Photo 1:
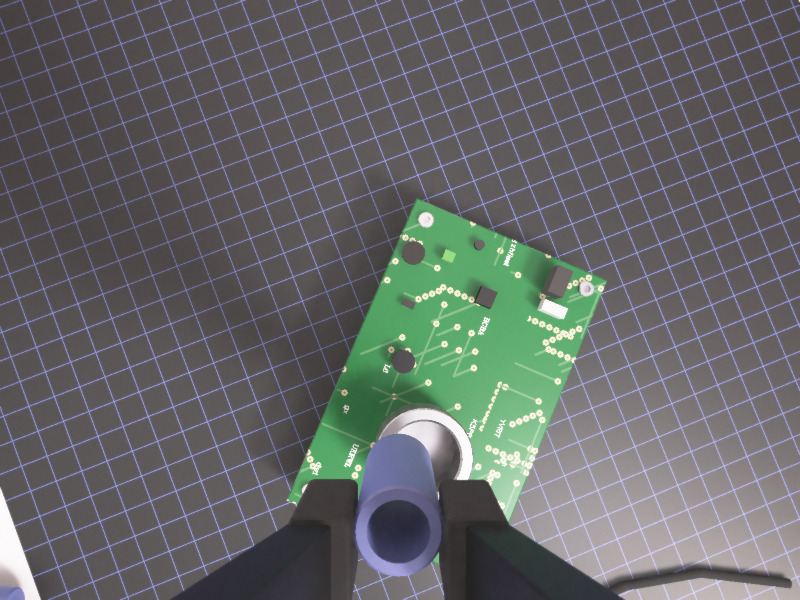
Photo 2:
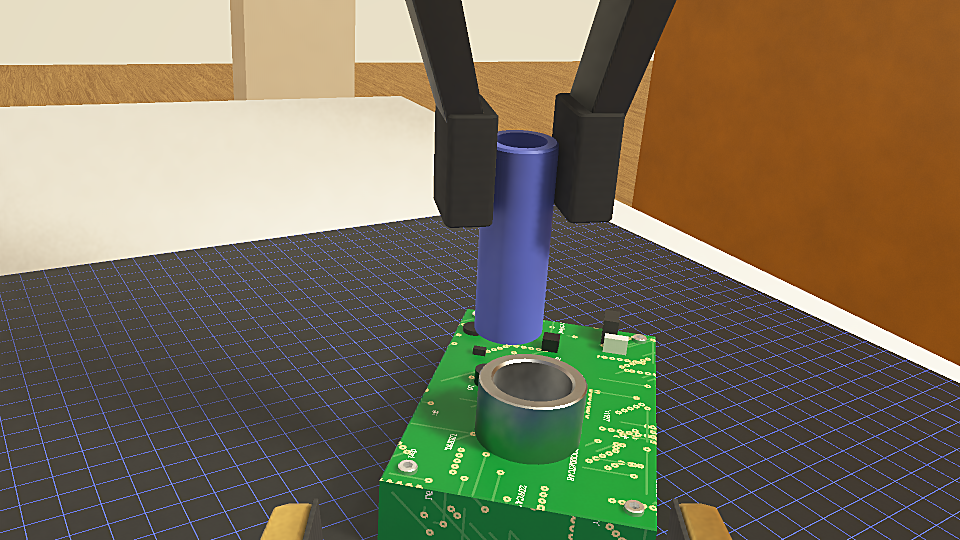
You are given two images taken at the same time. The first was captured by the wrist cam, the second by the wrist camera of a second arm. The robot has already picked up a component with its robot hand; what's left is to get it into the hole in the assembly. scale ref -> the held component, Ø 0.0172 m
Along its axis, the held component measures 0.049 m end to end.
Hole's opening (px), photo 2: (533, 379)
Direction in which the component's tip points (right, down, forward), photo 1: [0.00, 0.00, 1.00]

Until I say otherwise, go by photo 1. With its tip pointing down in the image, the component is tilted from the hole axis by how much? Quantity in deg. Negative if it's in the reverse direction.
-3
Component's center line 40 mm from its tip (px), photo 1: (398, 516)
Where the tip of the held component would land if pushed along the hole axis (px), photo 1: (396, 456)
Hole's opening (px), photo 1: (424, 458)
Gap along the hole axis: 15.0 mm

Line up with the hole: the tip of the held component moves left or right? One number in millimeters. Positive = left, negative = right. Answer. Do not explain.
-7.9

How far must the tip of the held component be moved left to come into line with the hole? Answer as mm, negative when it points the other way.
-7.9
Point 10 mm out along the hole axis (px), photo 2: (537, 345)
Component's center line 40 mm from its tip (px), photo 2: (518, 177)
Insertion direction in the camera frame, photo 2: [-0.07, 0.92, 0.38]
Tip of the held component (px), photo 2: (508, 327)
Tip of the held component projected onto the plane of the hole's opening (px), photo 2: (503, 379)
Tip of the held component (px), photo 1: (398, 466)
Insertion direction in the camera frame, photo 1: [-0.04, 0.06, 1.00]

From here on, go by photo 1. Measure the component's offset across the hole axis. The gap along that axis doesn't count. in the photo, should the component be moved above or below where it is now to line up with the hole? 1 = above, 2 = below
2

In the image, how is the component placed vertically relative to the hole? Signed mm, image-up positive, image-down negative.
+0.7 mm
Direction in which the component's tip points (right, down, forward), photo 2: [-0.05, 0.90, 0.44]
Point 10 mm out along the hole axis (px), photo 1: (427, 465)

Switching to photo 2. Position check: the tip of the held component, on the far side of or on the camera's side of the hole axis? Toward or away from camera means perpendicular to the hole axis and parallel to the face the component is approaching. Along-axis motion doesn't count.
Camera's side

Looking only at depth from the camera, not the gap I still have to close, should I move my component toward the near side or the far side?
Toward the far side.
